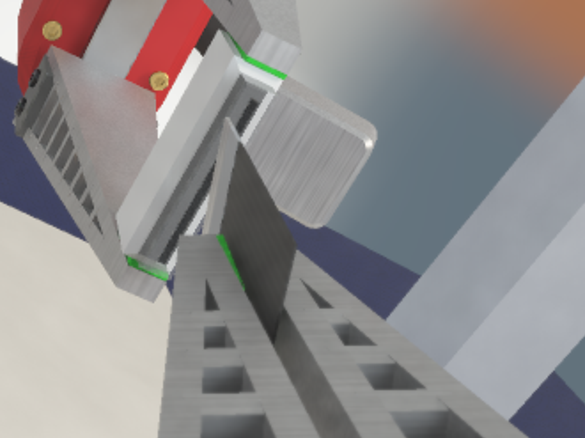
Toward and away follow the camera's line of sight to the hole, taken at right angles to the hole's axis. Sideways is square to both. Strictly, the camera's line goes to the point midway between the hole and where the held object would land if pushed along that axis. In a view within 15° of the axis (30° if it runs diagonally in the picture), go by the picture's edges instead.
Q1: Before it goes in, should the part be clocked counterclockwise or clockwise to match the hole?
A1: clockwise
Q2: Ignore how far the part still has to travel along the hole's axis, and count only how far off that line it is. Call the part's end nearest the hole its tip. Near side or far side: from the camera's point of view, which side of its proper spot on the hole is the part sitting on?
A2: Near side
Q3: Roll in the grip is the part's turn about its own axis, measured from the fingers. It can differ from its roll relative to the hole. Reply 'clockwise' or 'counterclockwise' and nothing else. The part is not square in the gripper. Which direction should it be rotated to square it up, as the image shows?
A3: counterclockwise
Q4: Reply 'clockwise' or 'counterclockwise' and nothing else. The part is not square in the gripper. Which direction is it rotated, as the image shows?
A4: clockwise
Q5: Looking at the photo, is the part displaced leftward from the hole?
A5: Yes
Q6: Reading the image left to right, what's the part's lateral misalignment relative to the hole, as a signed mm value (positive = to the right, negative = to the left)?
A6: -1.6 mm
